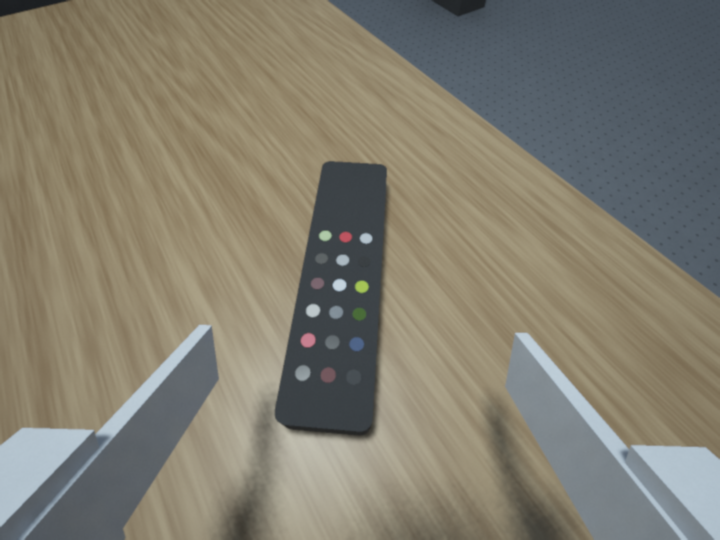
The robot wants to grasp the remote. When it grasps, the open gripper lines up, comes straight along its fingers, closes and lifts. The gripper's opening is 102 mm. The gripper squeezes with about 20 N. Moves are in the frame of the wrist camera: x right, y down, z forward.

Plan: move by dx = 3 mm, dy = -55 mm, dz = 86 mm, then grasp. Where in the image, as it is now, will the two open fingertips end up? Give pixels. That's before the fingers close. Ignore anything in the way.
(280, 226) and (451, 230)

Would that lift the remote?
Yes.

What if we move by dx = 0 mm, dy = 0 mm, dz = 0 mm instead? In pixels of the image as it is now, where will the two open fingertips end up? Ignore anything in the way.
(216, 350) and (508, 358)

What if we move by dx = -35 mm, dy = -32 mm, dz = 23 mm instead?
(155, 261) and (400, 266)

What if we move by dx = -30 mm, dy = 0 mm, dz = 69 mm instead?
(214, 322) and (400, 326)

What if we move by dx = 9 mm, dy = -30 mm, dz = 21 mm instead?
(259, 266) and (508, 272)

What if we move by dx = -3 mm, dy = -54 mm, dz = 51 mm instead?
(253, 219) and (458, 224)

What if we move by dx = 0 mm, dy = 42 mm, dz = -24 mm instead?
(181, 520) and (545, 531)

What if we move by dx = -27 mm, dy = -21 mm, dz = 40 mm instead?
(194, 287) and (414, 292)

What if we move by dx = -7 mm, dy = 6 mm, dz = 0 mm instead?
(197, 369) and (489, 377)
